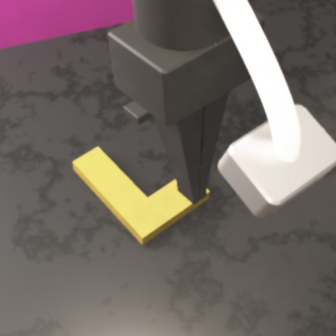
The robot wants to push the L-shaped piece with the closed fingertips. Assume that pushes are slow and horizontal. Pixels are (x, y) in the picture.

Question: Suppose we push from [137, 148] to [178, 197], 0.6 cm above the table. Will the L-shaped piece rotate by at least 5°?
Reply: Yes.
